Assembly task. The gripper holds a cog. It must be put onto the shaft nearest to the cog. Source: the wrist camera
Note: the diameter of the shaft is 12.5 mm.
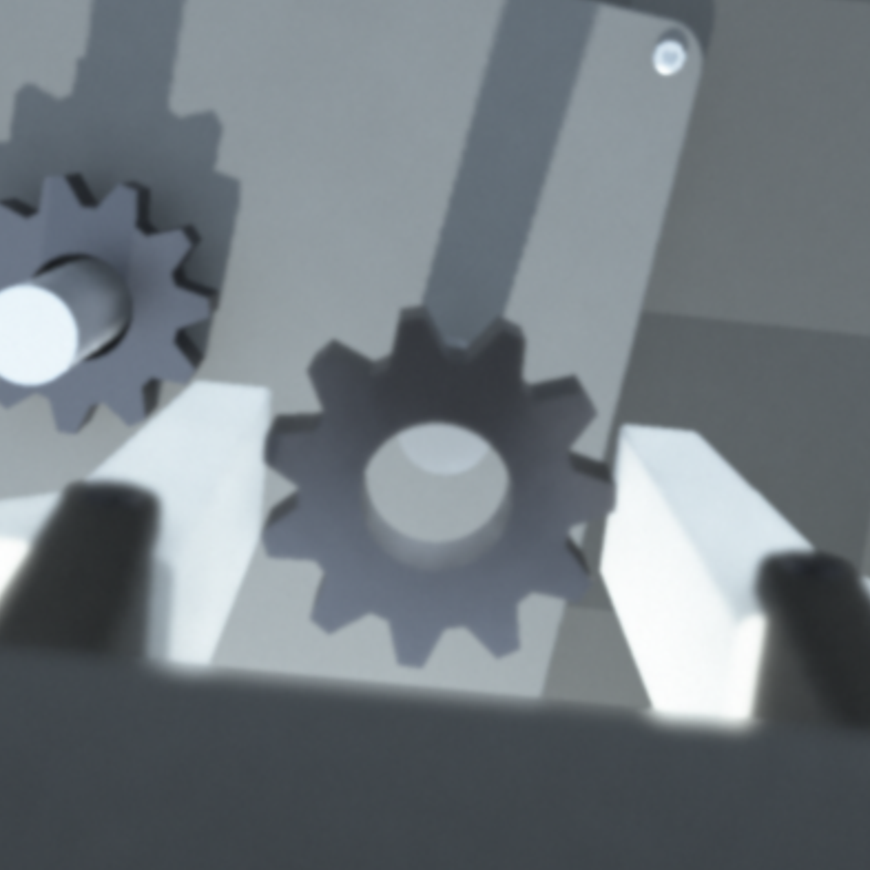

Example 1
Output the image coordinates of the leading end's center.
(436, 473)
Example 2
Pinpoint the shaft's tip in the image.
(445, 427)
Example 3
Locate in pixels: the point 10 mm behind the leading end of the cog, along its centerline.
(436, 496)
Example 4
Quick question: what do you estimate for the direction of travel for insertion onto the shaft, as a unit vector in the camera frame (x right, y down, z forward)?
[0.00, -0.22, 0.98]
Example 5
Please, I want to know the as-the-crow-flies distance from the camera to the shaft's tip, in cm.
19.2 cm
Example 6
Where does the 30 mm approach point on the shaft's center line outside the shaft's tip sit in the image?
(448, 483)
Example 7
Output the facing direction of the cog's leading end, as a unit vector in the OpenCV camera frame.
[0.01, -0.22, 0.98]
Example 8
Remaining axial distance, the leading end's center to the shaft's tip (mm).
Hard to tell from nearly end-on: roughly 10 to 30 mm. A side view would help.
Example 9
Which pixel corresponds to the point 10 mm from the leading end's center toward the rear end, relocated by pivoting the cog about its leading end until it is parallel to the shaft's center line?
(436, 496)
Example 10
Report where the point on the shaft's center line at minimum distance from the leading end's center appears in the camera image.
(447, 474)
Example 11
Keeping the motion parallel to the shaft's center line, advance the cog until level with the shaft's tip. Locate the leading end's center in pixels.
(435, 426)
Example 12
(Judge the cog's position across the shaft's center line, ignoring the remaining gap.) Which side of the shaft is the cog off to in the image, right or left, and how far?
Left, 1.3 mm
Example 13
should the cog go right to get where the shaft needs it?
yes
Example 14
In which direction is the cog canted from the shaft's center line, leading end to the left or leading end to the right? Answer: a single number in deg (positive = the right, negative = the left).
0
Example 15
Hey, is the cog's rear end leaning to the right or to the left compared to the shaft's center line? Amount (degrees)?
0°
